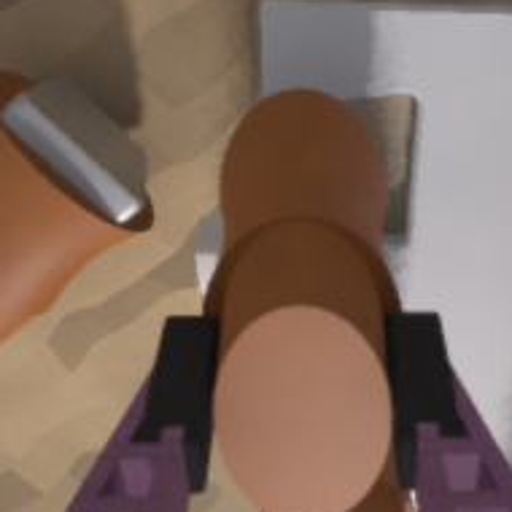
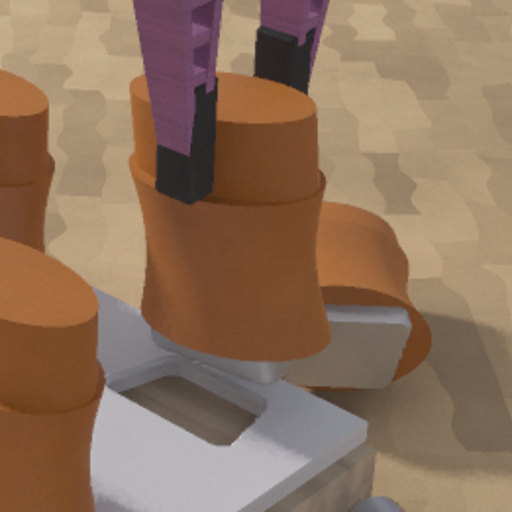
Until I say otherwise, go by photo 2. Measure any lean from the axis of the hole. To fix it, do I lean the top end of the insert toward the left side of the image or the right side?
Right side

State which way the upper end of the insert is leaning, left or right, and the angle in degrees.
Left, 6 degrees

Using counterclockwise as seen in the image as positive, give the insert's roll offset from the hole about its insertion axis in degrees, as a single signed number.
2

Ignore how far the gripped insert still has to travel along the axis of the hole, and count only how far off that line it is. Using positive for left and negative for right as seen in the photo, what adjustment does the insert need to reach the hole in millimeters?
+8.8 mm

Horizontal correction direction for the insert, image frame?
left

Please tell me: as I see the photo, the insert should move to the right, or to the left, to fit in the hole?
To the left

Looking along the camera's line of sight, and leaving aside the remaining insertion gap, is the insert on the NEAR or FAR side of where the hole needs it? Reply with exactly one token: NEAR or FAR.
FAR

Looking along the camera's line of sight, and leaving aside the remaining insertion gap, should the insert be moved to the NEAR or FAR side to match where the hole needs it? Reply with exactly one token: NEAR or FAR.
NEAR
